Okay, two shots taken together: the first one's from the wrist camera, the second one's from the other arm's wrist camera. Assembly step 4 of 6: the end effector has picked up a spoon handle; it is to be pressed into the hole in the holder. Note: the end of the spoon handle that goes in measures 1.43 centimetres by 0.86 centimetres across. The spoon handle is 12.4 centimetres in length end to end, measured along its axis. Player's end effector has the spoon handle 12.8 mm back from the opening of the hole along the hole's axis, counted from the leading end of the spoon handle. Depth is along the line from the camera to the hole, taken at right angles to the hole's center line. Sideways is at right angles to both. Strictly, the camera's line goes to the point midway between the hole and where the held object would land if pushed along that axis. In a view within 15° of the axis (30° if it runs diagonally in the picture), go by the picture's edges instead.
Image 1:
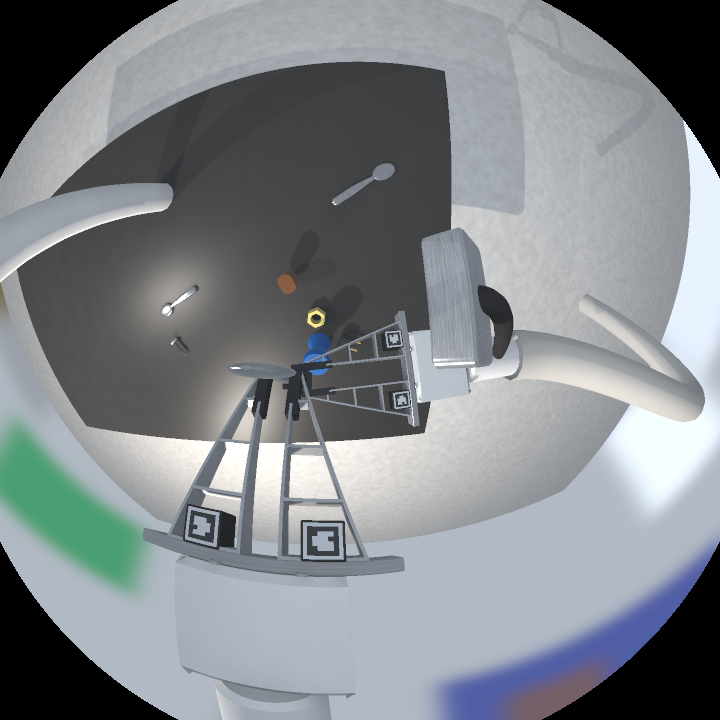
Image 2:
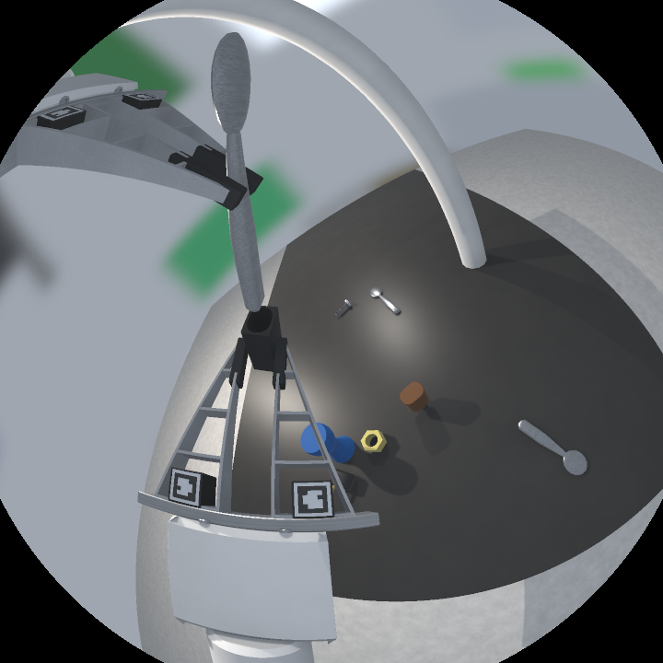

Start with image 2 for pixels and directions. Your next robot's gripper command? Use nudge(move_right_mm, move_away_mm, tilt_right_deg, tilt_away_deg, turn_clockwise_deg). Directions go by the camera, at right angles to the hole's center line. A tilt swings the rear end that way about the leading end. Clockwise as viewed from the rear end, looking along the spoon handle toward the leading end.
nudge(0.4, 2.5, 0, 0, 0)
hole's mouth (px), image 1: (295, 379)
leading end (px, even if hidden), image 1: (296, 378)
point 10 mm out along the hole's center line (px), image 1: (293, 379)
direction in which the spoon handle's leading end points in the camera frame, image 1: [-0.12, 0.10, 0.99]
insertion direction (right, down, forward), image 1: [-0.12, 0.10, 0.99]
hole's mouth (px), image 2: (259, 319)
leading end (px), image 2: (256, 306)
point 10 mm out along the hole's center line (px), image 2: (257, 306)
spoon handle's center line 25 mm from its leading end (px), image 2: (248, 266)
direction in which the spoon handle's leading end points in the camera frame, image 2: [-0.08, 0.64, 0.76]
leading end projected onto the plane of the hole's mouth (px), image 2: (259, 322)
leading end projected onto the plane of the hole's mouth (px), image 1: (298, 379)
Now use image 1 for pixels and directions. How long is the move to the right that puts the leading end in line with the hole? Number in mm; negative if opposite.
-2.5
